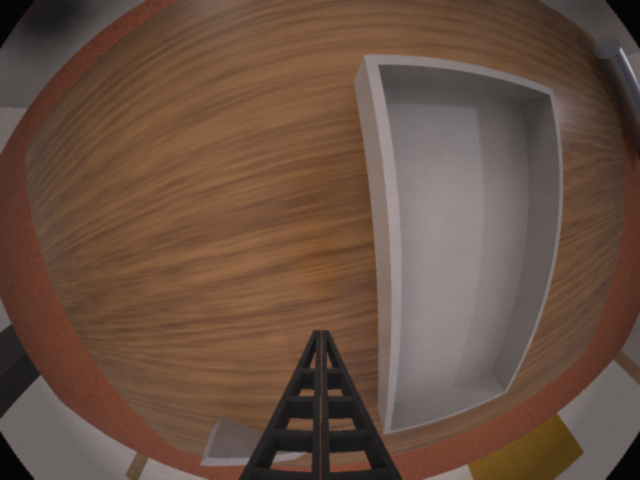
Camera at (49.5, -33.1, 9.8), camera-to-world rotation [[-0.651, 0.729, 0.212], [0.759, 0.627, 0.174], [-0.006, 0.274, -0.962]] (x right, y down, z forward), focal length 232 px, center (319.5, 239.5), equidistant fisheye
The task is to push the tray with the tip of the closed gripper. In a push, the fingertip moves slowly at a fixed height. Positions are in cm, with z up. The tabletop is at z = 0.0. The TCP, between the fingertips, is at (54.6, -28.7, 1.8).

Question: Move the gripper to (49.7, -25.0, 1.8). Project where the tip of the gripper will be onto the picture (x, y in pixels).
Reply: (453, 305)

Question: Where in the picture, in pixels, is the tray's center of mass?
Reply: (471, 283)

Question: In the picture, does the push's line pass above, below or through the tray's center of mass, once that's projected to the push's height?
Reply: Through it

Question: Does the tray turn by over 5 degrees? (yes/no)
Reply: no

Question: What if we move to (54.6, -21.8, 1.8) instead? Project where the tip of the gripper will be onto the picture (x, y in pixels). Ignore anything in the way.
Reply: (412, 388)

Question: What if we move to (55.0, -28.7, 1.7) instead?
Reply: (316, 338)

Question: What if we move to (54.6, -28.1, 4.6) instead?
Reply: (334, 392)

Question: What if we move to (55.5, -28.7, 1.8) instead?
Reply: (308, 347)
